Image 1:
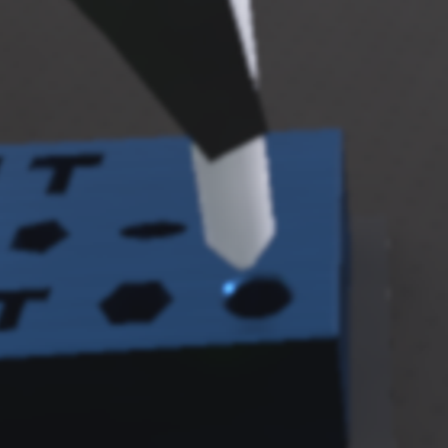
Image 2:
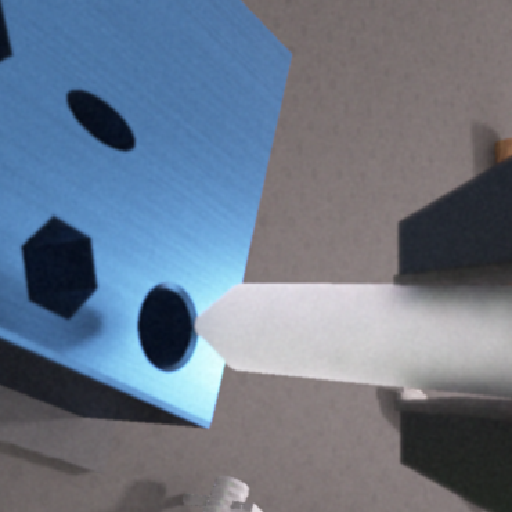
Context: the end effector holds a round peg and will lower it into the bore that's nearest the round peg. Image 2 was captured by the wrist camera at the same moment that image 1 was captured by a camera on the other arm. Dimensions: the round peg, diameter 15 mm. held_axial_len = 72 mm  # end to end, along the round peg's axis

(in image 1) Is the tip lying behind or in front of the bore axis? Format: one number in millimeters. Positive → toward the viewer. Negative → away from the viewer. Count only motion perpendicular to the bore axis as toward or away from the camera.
0.3
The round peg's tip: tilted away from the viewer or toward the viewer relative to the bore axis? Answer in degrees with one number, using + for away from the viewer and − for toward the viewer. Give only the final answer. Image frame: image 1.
4
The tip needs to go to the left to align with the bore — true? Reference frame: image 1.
No
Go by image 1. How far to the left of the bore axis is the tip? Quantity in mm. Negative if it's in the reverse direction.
2.3
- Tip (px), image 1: [243, 262]
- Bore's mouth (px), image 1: [258, 295]
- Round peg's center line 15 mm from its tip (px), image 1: [236, 212]
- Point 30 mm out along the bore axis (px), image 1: [243, 191]
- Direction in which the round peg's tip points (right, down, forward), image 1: [-0.02, 0.81, 0.59]
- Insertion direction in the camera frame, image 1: [0.00, 0.84, 0.54]
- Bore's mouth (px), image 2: [169, 327]
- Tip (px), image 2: [203, 325]
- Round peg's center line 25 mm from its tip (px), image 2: [323, 331]
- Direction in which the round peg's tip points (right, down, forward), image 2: [-0.69, -0.06, 0.72]
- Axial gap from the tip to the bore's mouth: 10.6 mm
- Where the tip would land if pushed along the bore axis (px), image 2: [161, 326]
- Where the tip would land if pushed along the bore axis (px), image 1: [248, 297]
